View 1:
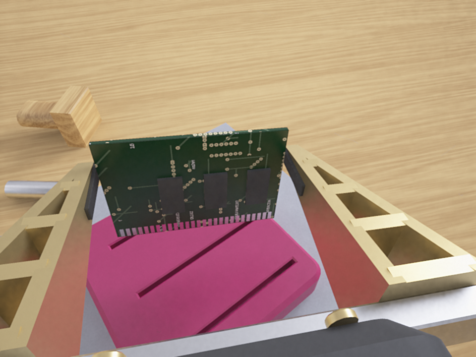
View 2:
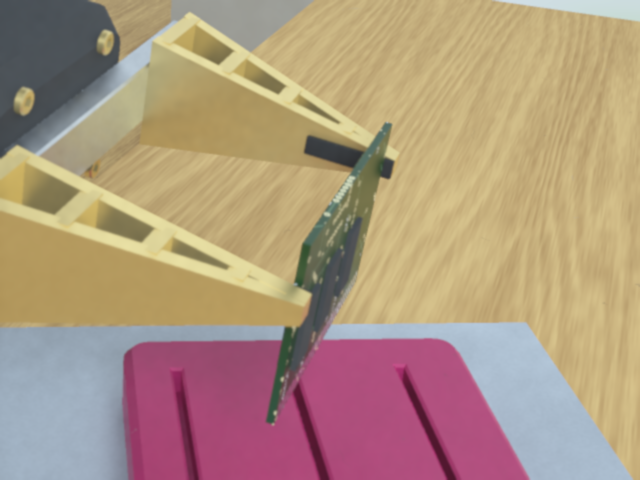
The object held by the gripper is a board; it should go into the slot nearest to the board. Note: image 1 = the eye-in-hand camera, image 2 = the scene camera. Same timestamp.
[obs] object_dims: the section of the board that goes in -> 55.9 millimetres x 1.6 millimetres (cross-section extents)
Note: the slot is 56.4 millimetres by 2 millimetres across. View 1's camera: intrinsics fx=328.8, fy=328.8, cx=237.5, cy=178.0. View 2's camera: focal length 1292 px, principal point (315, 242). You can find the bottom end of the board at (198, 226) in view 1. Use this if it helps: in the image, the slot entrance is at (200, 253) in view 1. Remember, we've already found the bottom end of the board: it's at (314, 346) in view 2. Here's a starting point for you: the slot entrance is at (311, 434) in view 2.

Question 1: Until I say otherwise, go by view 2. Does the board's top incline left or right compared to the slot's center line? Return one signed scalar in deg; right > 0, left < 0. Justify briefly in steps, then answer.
Bottom at (314, 346)
30 mm back along its center line: (342, 218)
If it were straight, that would be at (327, 209)
The difference has a component of 15.9 px right
At about 5.25 px/mm, that's 15.9 / 5.25 = 3.0 mm
Its top leans asin(3.0 / 30) = 6° that way, so its bottom points left
Answer: 6

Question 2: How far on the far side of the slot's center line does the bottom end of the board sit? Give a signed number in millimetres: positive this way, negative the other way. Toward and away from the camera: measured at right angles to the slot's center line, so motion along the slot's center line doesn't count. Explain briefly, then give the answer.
View 2: bottom at (314, 346), slot at (311, 434)
View 1: bottom at (198, 226), slot at (200, 253)
Let g be the gap along the axis, d the offset away from view 2's camera, and s the offset to the right in view 2
s ≈ -1.2 mm
In view 2 it looks 17.6 mm out along the axis: 0.84 g + 0.54 d = 17.6
In view 1 it looks 1.4 mm across the axis (right is positive): -0.98 d - 0.18 s = 1.4
Solving: g = 21.7 mm, d = -1.2 mm
Answer: -1.2

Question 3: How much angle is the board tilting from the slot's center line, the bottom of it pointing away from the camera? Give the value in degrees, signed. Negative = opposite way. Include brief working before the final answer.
Bottom at (314, 346)
30 mm back along its center line: (342, 218)
If it were straight, that would be at (327, 209)
The difference has a component of 6.6 px toward the camera
At about 2.03 px/mm, that's 6.6 / 2.03 = 3.3 mm
Its top leans asin(3.3 / 30) = 6° that way, so its bottom points away from the camera
Answer: 6

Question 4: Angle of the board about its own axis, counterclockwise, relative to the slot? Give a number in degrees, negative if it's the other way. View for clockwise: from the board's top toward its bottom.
-27
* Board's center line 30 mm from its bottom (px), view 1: (195, 160)
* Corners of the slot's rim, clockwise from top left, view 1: (138, 292), (251, 216), (254, 219), (140, 296)
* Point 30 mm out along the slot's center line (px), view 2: (324, 307)
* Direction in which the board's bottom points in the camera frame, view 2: [-0.18, 0.84, 0.50]
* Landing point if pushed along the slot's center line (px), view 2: (305, 437)
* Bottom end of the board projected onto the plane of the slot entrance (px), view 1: (204, 254)
